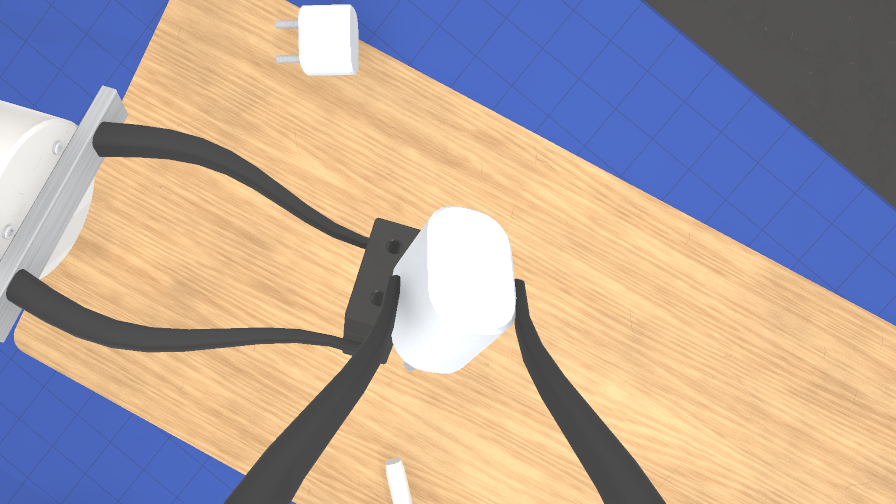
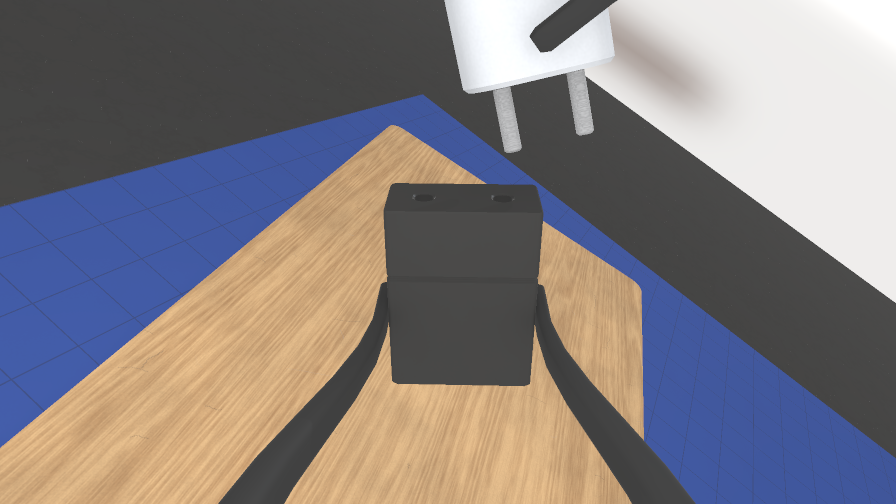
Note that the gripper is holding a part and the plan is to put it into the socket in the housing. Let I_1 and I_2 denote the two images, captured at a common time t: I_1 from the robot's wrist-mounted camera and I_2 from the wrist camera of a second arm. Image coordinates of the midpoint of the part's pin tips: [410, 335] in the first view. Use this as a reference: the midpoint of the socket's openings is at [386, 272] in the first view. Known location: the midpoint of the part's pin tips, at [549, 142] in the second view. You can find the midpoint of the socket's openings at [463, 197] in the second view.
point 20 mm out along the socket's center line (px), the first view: [392, 249]
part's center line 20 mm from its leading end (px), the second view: [535, 61]
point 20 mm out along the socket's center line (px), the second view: [464, 115]
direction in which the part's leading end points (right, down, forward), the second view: [0.22, 0.94, 0.26]
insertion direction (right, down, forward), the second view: [0.00, 0.88, 0.47]
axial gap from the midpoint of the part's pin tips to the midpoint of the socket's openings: 9.8 mm
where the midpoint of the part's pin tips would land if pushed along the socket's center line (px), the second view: [546, 179]
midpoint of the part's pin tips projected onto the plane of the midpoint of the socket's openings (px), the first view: [406, 343]
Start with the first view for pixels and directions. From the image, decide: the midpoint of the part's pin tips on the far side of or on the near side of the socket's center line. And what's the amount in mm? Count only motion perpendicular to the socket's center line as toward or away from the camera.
21.0 mm to the near side
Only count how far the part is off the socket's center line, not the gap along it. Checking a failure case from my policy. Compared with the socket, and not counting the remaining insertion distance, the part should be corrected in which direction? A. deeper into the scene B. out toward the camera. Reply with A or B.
A
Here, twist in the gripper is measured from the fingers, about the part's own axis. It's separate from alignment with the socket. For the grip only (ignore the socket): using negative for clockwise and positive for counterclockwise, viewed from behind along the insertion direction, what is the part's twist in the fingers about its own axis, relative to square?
4°
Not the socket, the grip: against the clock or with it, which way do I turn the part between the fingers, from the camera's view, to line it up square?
with
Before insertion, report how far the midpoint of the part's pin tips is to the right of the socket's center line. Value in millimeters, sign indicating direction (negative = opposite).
13.1
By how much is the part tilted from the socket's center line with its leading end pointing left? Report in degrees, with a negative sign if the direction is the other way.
11
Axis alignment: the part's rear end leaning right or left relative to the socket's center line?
right
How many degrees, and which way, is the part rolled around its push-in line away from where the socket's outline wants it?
12° counterclockwise.
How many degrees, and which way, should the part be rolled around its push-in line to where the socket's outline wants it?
12° clockwise.
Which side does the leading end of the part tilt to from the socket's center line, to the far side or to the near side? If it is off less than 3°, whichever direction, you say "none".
near side
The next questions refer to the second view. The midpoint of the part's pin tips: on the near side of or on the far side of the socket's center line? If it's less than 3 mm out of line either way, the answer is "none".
far side
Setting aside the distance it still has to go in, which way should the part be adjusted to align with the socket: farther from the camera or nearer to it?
Nearer
